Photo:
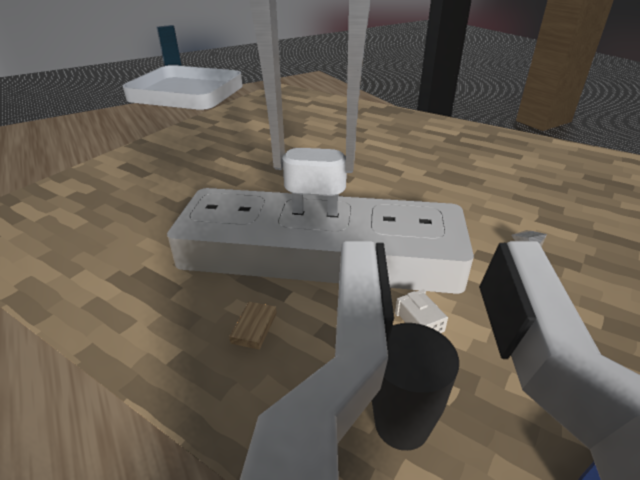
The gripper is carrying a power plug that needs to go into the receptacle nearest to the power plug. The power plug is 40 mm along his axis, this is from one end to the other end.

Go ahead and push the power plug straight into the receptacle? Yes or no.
Yes. It's lined up and straight, so slide it straight in.

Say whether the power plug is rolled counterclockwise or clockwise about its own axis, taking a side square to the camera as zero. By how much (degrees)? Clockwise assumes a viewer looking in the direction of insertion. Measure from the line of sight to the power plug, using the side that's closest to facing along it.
clockwise, 9°
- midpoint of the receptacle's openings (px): [315, 213]
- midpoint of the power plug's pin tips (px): [315, 213]
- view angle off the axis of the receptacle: 57°

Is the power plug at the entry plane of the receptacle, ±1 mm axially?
yes
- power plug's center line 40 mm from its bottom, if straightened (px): [314, 155]
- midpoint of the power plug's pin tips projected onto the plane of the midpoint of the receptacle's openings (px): [315, 213]
